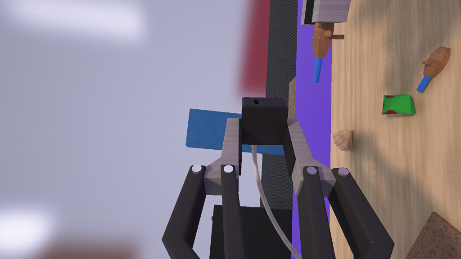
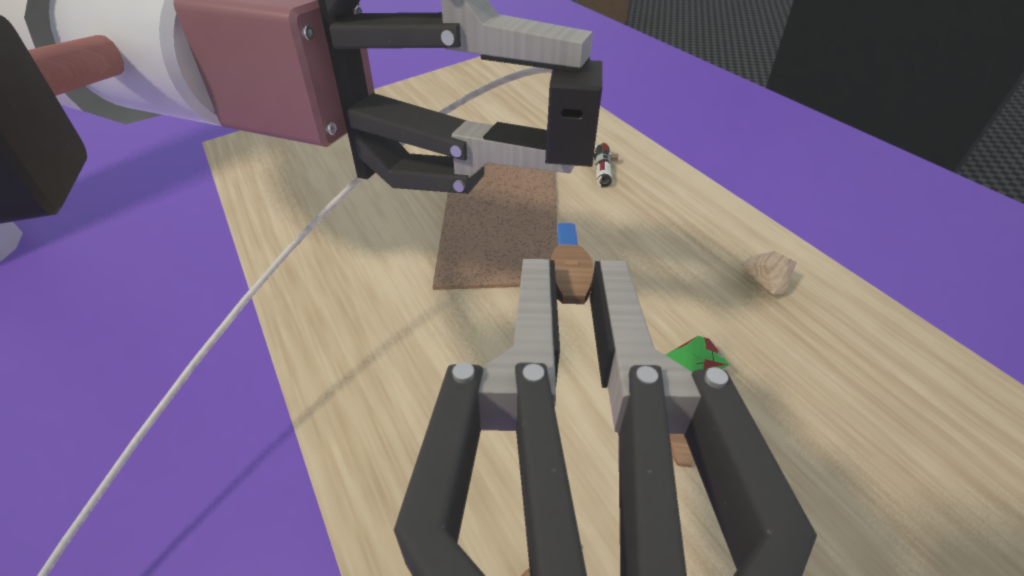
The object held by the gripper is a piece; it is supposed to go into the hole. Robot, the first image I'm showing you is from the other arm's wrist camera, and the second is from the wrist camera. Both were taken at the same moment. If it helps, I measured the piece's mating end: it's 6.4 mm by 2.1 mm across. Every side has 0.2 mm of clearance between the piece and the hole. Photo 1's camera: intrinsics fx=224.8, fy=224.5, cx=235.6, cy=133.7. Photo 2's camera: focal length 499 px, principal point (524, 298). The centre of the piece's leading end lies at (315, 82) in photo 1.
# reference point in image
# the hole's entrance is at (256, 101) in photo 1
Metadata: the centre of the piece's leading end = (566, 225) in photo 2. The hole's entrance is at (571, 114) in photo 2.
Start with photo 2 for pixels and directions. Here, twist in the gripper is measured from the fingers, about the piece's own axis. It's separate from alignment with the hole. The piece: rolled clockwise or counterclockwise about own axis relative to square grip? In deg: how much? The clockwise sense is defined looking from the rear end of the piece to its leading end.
0 degrees
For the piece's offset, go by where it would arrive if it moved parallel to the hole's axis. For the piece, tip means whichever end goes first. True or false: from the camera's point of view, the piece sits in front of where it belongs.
False
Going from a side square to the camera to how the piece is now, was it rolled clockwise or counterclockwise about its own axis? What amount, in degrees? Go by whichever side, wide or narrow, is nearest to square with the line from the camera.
Clockwise, 9 degrees
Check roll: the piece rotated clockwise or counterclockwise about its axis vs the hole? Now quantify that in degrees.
0 degrees
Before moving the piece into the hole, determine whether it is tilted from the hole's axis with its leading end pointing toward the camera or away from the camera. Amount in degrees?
0 degrees
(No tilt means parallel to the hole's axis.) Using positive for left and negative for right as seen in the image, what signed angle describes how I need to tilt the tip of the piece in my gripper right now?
-6°
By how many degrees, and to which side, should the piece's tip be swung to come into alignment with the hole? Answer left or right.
6 degrees, right
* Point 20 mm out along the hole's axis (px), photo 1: (258, 67)
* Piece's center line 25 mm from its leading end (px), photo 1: (322, 35)
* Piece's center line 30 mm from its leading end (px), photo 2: (571, 282)
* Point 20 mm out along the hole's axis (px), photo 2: (568, 141)
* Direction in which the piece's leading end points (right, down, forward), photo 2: [0.01, -0.67, 0.74]
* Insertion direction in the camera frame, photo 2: [0.12, -0.66, 0.74]
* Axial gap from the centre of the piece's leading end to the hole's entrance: 11.9 mm
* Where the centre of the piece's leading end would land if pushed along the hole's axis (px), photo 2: (567, 207)
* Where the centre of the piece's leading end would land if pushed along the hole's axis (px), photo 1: (311, 101)
